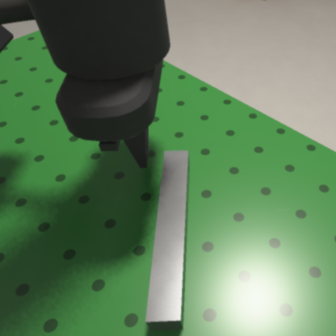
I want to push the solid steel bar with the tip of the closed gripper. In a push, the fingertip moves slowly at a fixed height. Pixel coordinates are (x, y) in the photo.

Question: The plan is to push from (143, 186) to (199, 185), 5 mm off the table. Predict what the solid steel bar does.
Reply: It slides, and turns clockwise by about 25° (seen from above).

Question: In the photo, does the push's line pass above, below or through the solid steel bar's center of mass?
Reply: Above it

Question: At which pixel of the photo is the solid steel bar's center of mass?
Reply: (172, 226)

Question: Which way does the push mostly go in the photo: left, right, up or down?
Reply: right
